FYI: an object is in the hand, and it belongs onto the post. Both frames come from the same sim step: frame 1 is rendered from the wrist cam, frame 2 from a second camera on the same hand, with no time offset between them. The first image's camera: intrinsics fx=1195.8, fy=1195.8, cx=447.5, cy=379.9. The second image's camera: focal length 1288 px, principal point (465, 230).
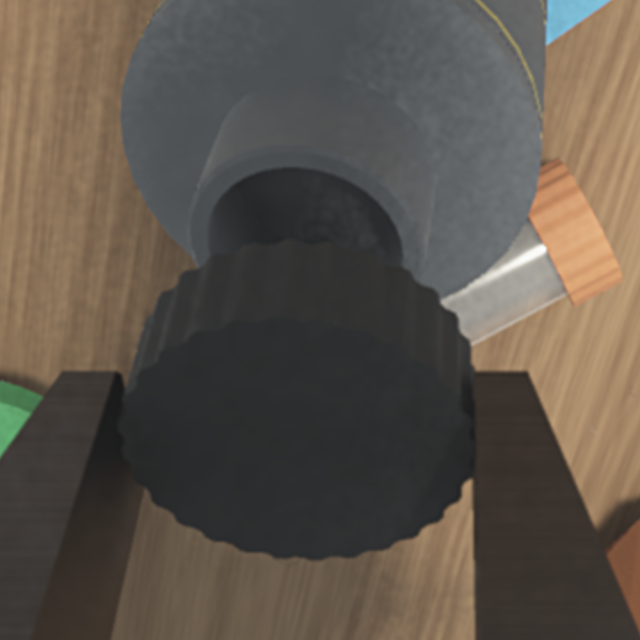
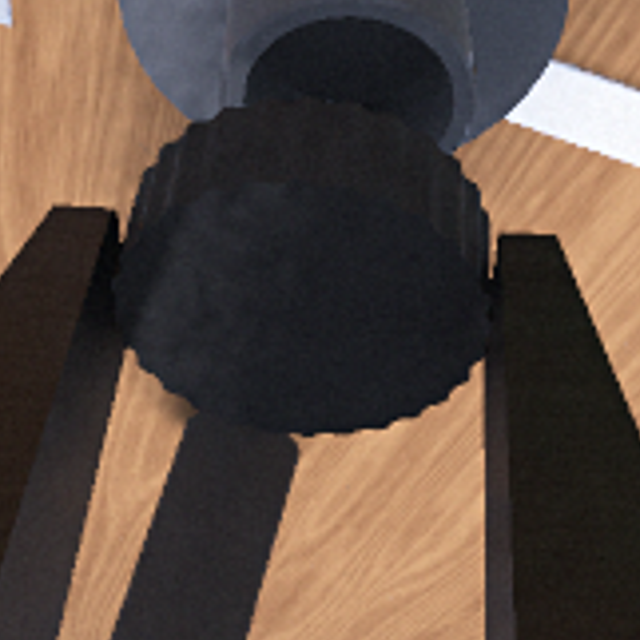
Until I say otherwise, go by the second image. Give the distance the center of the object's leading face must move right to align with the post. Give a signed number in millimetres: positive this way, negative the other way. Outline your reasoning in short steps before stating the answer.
Leading end at (313, 237), post at (349, 104)
Gap along the axis ≈ 22.1 mm
Pushed straight on, it lands at (314, 105)
Its miss has a component of 35.1 px left
Scale that way ≈ 8.63 px/mm
Offset = 35.1 / 8.63 = 4.1 mm
Answer: 4.1

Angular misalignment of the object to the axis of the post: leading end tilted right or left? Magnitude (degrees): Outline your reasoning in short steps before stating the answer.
Leading end at (313, 237)
10 mm back along its center line: (304, 307)
If it were straight, that would be at (312, 307)
The difference has a component of 8.0 px left
At about 10.22 px/mm, that's 8.0 / 10.22 = 0.8 mm
Its back end leans asin(0.8 / 10) = 5° that way, so its leading end points right
Answer: Right, 5°

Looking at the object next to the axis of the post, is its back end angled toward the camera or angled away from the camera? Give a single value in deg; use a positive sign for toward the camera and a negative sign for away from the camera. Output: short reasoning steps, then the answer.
Leading end at (313, 237)
10 mm back along its center line: (304, 307)
If it were straight, that would be at (312, 307)
The difference has a component of 0.1 px away from the camera
At about 6.9 px/mm, that's 0.1 / 6.9 = 0.0 mm
Its back end leans asin(0.0 / 10) = 0° that way
Answer: 0
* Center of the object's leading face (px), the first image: (308, 373)
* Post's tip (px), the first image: (305, 250)
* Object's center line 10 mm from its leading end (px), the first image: (300, 438)
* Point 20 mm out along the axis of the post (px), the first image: (276, 359)
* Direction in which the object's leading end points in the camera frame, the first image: [0.00, -0.69, 0.72]
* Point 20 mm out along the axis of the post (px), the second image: (352, 222)
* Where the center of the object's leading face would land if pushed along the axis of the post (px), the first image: (337, 250)
